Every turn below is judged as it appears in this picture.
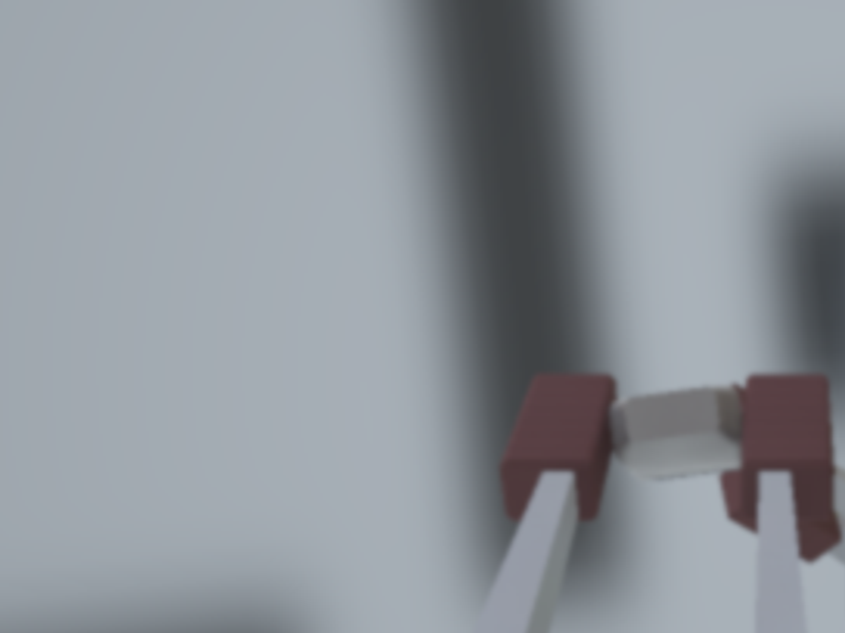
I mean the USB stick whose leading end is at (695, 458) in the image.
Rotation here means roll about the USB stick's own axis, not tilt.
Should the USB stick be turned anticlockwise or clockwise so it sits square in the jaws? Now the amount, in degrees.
8.1 degrees clockwise

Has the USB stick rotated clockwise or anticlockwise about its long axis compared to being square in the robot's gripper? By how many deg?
8.1 degrees anticlockwise

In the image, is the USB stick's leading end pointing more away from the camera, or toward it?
Away
